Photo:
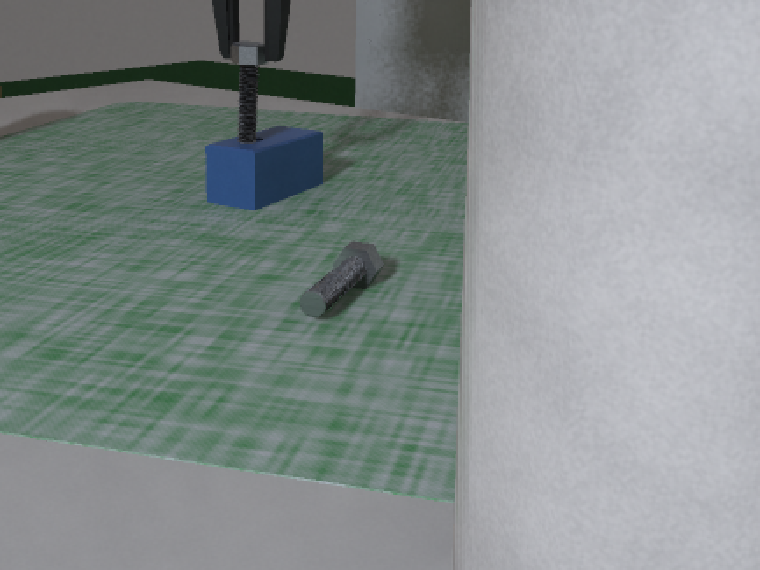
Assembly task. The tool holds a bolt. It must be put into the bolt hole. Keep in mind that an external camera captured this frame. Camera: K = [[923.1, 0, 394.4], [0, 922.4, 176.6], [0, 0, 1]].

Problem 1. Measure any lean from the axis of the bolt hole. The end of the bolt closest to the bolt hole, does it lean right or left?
It leans left.
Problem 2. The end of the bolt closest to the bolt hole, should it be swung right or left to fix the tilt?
It should be swung right.
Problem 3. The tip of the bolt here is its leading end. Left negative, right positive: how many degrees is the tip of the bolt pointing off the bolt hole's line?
-2.3°
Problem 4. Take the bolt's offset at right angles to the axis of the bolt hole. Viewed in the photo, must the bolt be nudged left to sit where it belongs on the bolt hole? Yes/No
No
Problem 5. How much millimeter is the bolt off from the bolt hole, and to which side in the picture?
2.4 mm to the left
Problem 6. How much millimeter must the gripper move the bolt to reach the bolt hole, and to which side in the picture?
2.4 mm to the right
